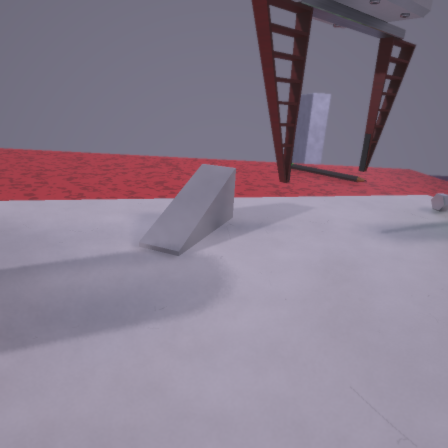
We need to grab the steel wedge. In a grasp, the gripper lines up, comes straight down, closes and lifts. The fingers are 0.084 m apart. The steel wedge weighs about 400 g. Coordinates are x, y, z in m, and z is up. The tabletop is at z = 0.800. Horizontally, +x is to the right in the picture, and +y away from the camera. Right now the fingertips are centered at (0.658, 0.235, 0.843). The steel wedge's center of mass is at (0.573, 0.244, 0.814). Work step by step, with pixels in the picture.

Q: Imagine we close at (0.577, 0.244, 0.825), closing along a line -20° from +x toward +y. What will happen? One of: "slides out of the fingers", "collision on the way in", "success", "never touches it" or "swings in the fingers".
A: Open fingertips: (155, 185) and (263, 201)
Their height above the table: 0.025 m
Way in: clear.
The fingers overlap it by 0.005 m from their tips.
Width at the pads: 0.028 m
Once gripped, the pads press on it head-on.
Weight: about 400 g
Center of mass: (200, 207), 0.002 m horizontally from the middle of where it's gripped
The pads can hold that.
Answer: success
